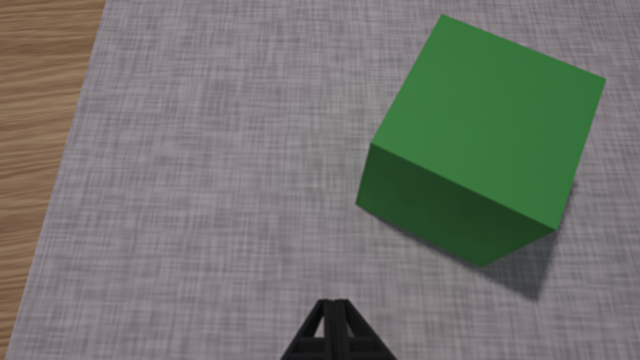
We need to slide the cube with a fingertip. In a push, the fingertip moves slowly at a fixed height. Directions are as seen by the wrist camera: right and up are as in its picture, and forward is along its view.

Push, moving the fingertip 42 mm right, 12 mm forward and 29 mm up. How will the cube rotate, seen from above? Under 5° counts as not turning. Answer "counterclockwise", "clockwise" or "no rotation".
counterclockwise
